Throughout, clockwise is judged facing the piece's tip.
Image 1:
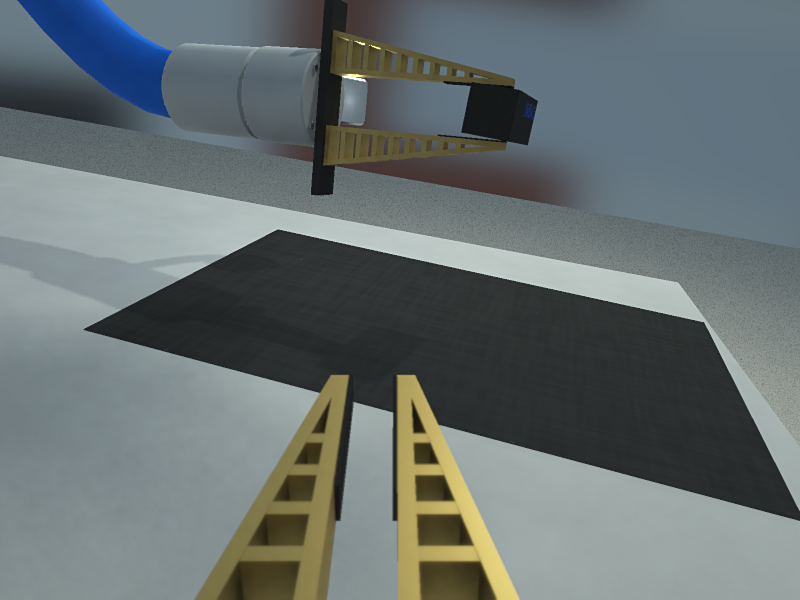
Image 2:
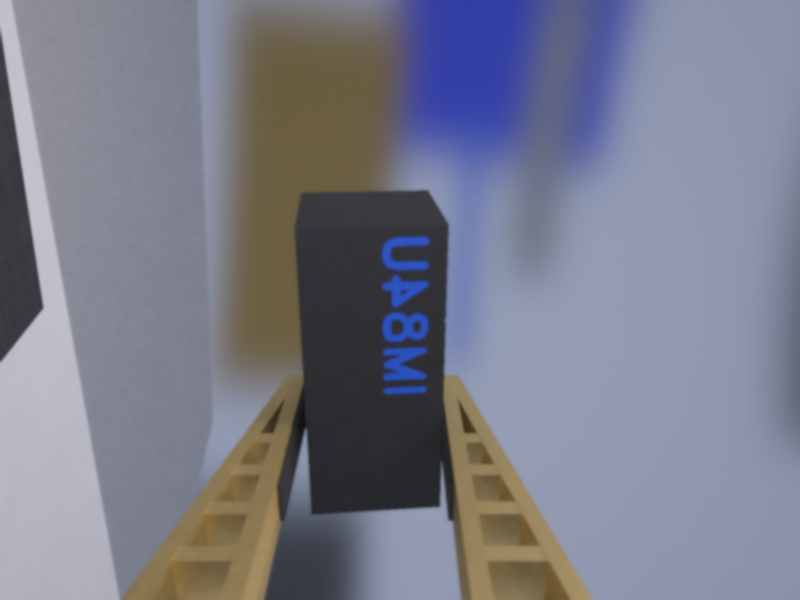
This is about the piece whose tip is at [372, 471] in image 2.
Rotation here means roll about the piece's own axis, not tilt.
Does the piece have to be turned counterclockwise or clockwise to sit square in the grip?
Counterclockwise
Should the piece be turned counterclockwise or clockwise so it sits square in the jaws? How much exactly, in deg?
5 degrees counterclockwise
